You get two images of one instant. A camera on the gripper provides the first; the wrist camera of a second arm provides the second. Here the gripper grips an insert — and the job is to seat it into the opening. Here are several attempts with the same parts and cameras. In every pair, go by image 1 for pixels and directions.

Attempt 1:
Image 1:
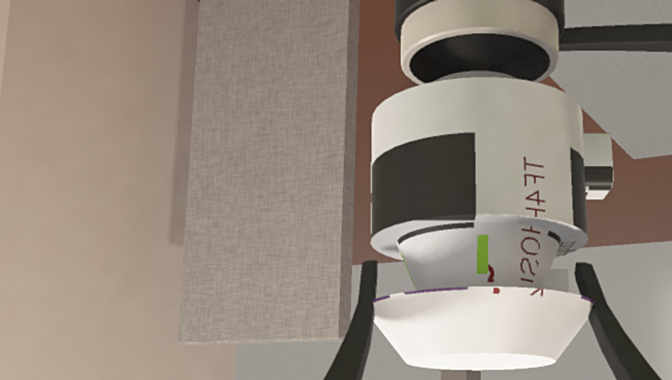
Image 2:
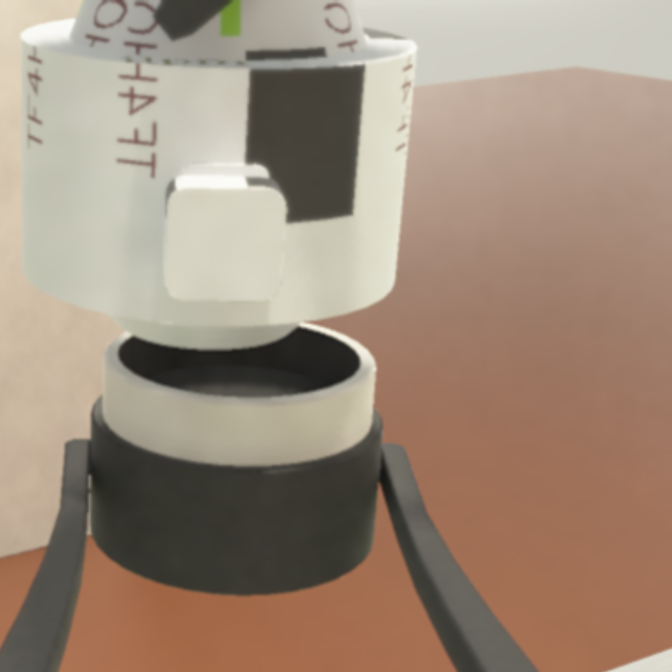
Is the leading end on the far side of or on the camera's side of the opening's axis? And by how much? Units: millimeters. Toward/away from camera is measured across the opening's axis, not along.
4 mm to the far side
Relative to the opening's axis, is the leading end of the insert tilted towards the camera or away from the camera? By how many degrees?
1 degree away
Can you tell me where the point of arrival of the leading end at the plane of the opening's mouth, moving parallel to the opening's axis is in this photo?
x=475, y=74
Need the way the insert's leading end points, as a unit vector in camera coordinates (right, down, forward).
[0.01, -0.97, 0.23]

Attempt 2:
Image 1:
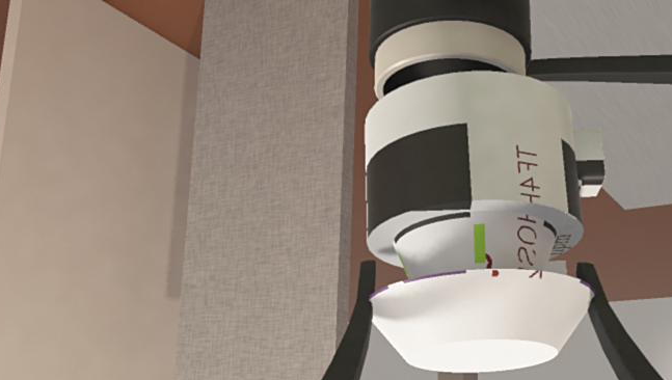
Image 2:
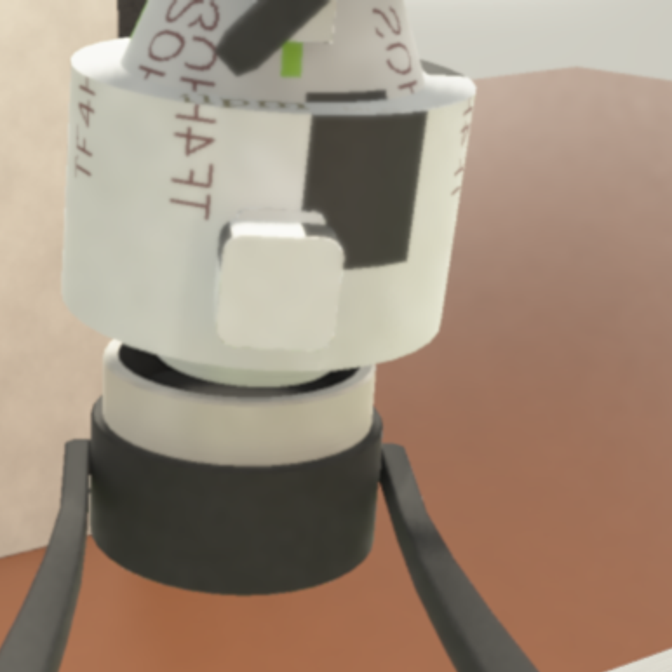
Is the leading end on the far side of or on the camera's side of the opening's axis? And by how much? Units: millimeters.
0 mm
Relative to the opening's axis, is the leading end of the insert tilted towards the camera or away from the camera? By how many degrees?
2 degrees away
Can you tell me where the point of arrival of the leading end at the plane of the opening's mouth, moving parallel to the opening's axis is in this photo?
x=465, y=90
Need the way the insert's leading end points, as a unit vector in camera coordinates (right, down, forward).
[-0.03, -0.94, 0.33]

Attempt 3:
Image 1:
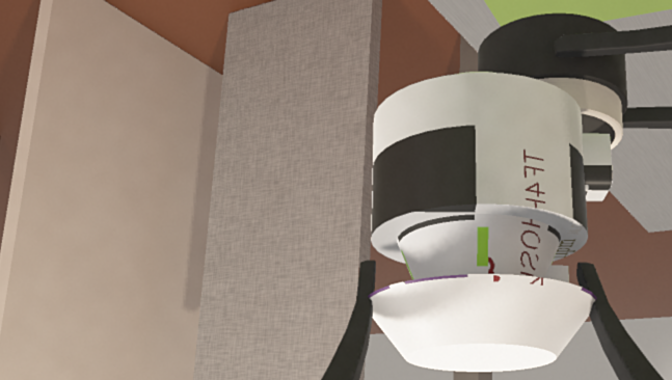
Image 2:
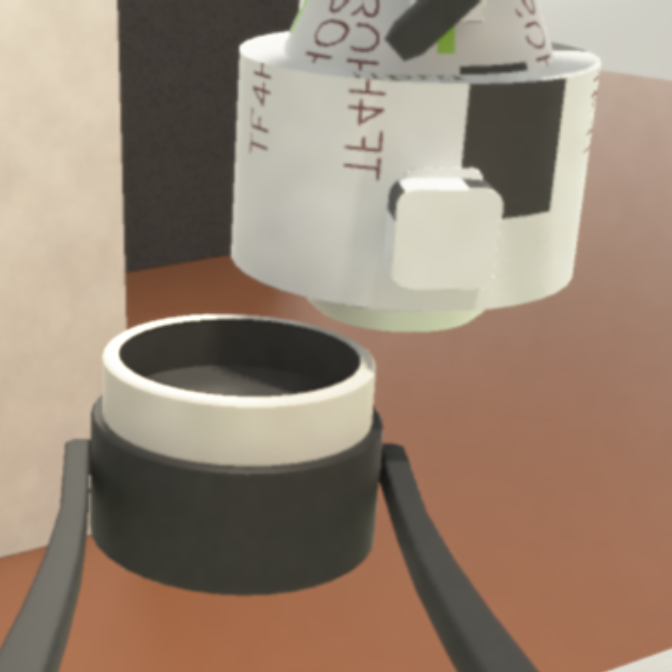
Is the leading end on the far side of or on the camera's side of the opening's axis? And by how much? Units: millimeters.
25 mm to the camera's side
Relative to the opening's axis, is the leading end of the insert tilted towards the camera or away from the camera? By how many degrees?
0 degrees
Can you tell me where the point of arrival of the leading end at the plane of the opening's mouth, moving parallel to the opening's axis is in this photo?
x=476, y=94
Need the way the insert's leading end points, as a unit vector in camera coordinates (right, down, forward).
[0.01, -0.95, 0.30]

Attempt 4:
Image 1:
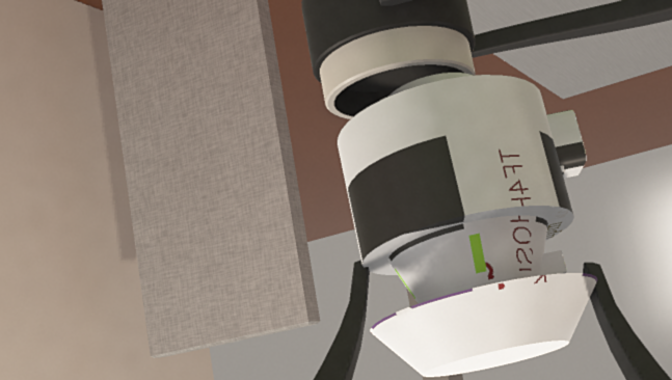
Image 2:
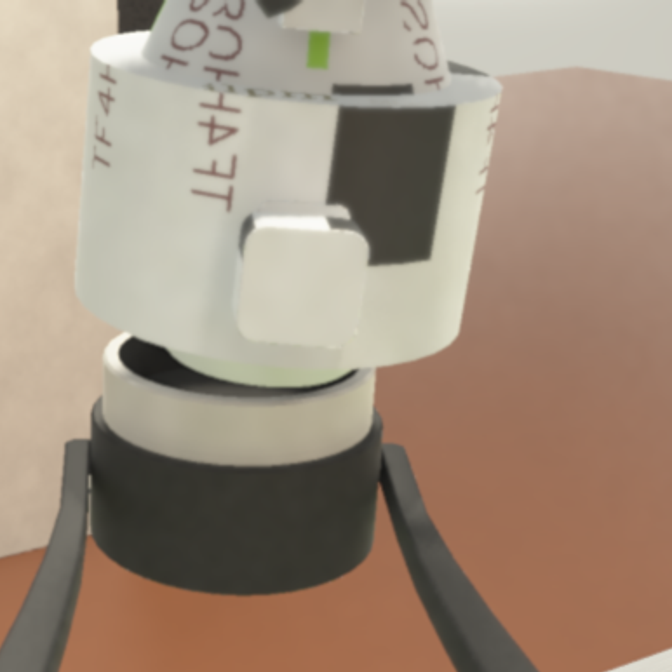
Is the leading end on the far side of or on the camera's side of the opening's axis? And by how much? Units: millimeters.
1 mm to the camera's side
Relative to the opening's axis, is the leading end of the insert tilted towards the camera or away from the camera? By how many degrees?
4 degrees away
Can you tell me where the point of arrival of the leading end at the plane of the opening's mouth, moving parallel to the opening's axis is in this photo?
x=430, y=85
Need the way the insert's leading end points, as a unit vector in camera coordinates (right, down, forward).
[-0.20, -0.95, 0.24]
